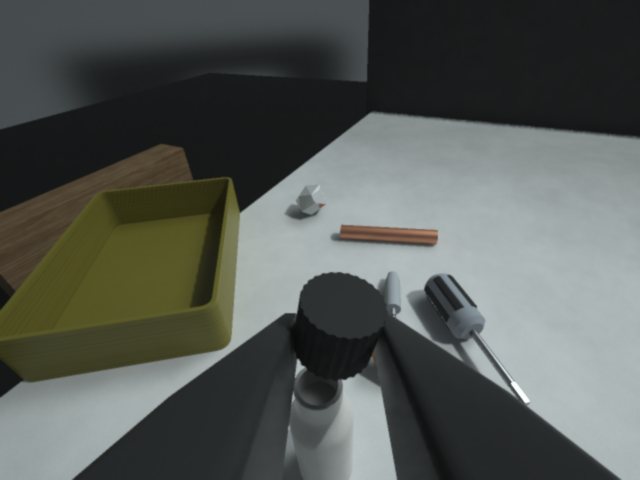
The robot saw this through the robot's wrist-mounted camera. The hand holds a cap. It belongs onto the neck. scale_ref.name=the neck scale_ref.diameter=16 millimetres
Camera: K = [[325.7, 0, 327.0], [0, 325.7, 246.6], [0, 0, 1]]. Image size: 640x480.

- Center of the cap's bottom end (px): (332, 343)
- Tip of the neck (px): (317, 384)
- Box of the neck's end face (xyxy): [293, 362, 342, 410]
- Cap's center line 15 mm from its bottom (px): (342, 307)
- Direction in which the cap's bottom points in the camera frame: [-0.17, 0.79, 0.59]
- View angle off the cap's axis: 38°
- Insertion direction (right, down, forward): [0.04, 0.79, 0.61]
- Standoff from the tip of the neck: 19.8 mm
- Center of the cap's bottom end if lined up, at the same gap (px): (313, 347)
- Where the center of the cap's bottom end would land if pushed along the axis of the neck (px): (334, 381)
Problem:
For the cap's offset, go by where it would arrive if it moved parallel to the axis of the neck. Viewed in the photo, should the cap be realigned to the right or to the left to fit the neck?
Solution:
Left
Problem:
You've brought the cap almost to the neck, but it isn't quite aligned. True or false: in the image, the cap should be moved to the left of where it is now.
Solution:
True
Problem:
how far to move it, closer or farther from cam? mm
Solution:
closer, 0.7 mm
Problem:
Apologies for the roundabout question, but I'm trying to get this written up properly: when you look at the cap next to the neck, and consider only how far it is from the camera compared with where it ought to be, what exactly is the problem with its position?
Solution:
It's too far from the camera
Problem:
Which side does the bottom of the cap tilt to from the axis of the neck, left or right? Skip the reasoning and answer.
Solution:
Left
